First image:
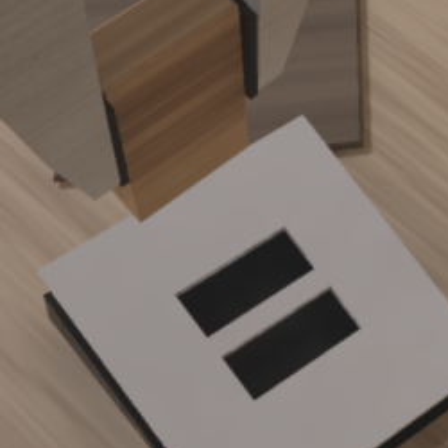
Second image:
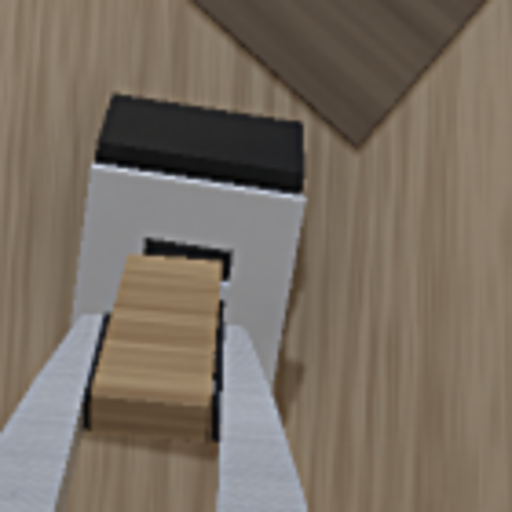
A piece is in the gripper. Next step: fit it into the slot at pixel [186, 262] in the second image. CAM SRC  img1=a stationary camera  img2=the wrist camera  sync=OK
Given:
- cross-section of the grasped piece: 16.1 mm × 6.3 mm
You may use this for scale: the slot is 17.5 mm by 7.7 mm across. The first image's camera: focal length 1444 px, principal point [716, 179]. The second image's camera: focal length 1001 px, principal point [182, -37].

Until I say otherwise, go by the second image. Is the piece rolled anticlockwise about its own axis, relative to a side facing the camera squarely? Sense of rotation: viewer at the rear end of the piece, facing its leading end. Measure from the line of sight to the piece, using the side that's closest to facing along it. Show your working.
Across its leading end, its midline runs from [129, 269] to [218, 277]
Square to the camera, that would run from [130, 265] to [218, 281]
So it's rolled about 6° anticlockwise
Answer: yes
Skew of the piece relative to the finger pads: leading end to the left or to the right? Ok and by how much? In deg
right, 1°
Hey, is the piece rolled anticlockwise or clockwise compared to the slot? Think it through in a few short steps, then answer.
Across its leading end, its midline runs from [129, 269] to [218, 277]
Matched to the slot, that would run from [130, 265] to [218, 280]
So it's rolled about 5° anticlockwise
Answer: anticlockwise
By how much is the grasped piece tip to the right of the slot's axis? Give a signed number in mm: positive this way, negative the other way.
-2.0
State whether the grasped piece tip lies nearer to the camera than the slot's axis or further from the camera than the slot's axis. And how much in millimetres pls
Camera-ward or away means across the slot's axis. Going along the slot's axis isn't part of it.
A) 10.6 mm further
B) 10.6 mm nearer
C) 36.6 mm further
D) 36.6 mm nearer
B
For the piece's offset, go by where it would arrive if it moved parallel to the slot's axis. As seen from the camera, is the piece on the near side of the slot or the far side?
near
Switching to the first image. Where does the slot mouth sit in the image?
[246, 280]
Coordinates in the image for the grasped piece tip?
[179, 167]
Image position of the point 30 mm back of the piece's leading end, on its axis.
[159, 60]
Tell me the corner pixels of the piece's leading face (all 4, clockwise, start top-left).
[113, 187], [215, 117], [243, 147], [141, 219]
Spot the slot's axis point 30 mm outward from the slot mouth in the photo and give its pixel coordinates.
[243, 203]
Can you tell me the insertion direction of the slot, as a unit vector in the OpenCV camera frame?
[-0.27, 0.37, 0.89]
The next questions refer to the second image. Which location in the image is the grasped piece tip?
[174, 273]
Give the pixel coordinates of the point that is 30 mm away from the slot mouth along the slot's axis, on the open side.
[175, 353]
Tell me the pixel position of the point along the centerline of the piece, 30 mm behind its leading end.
[155, 381]
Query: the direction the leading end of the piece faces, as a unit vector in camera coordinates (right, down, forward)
[0.08, -0.21, 0.97]
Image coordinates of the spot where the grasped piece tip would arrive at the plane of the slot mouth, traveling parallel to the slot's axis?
[182, 211]
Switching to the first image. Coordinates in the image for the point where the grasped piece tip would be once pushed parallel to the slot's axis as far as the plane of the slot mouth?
[188, 230]
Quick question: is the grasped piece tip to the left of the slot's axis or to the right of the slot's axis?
left
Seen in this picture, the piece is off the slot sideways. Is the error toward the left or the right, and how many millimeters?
Toward the left, 7.0 mm
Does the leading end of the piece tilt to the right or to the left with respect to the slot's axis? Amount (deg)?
right, 1°
